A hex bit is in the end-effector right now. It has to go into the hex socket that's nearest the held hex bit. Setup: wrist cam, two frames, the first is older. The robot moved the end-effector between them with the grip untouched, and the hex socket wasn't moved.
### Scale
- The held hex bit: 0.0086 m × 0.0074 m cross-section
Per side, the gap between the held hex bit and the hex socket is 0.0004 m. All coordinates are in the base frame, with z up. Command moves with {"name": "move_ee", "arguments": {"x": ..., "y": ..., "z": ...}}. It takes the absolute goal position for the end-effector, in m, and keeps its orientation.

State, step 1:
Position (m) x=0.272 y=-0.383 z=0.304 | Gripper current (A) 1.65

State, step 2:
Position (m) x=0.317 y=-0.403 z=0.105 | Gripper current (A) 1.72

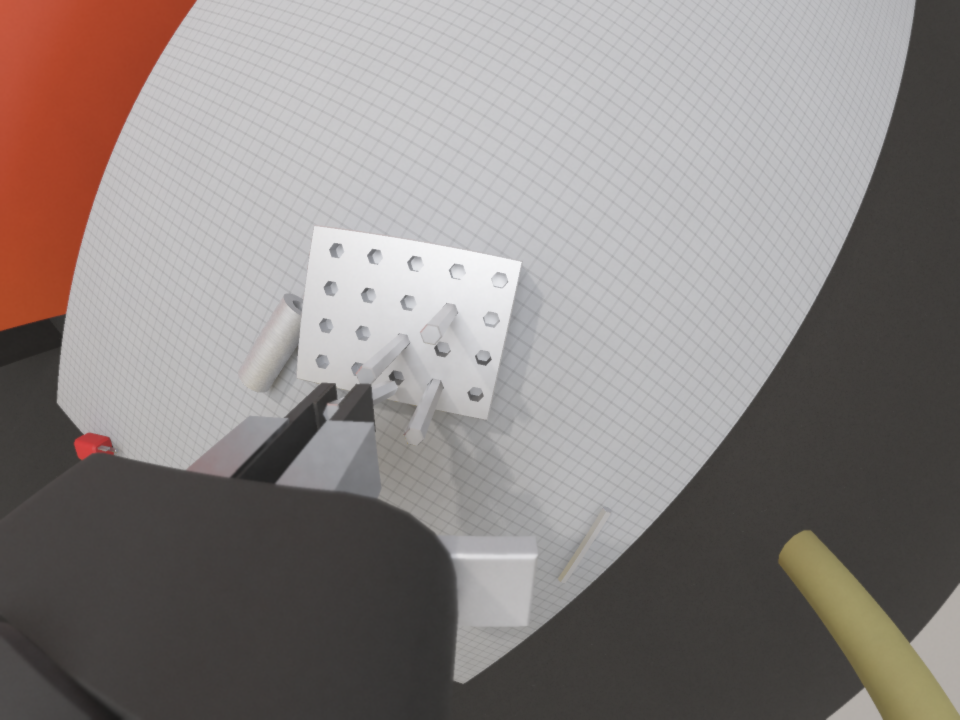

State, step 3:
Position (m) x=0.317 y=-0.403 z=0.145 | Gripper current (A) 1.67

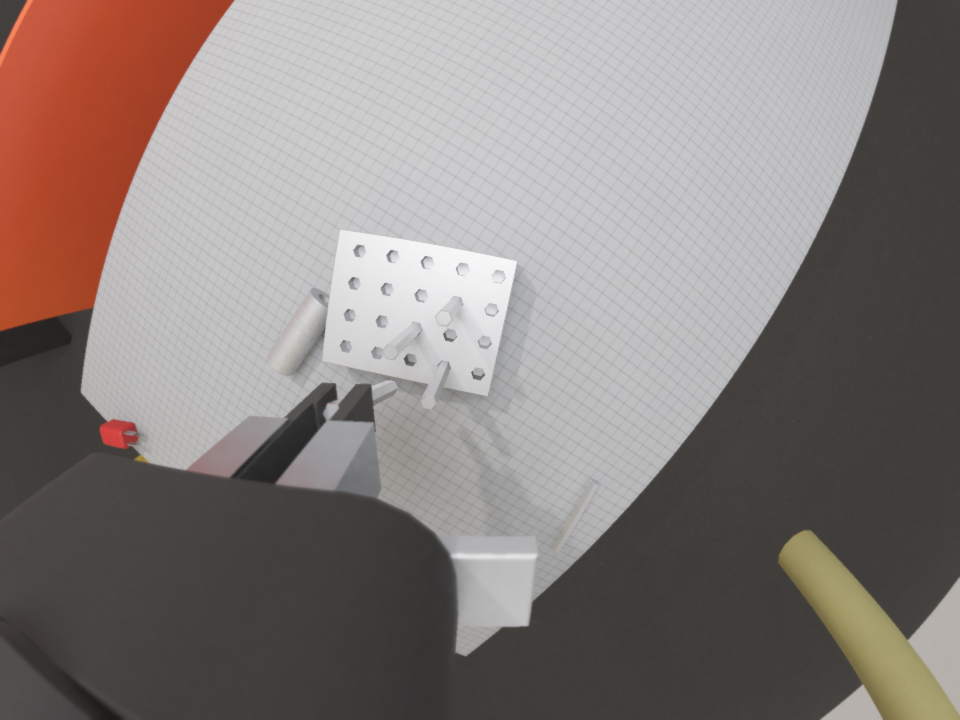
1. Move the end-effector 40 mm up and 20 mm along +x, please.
{"name": "move_ee", "arguments": {"x": 0.337, "y": -0.403, "z": 0.185}}
